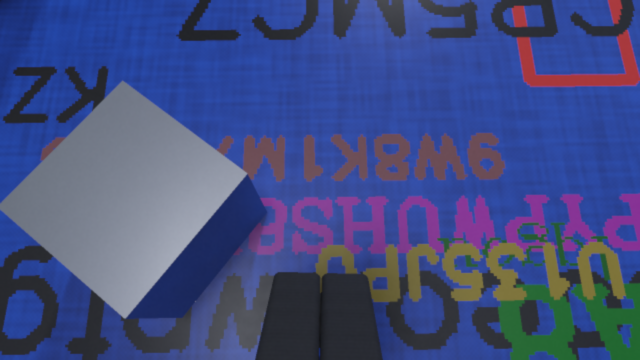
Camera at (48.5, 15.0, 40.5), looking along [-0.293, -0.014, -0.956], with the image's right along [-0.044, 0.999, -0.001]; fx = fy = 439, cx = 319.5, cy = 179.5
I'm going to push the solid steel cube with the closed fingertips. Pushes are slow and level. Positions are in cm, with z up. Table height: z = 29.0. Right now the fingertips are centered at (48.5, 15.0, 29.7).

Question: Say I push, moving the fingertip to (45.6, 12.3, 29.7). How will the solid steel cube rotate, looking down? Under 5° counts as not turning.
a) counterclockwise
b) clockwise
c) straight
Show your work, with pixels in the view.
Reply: The push goes from (320, 314) to (219, 191).
In the view, it goes mostly up.
The center of mass is at (155, 210). Projected to the push's height, it's at (169, 219).
The push's line passes right of the center of mass.
Pushing up, right of the center of mass, turns it counterclockwise.
Answer: a

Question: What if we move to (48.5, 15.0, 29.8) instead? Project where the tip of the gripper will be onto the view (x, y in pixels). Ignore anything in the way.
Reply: (320, 314)

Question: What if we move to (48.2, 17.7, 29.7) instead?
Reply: (434, 307)
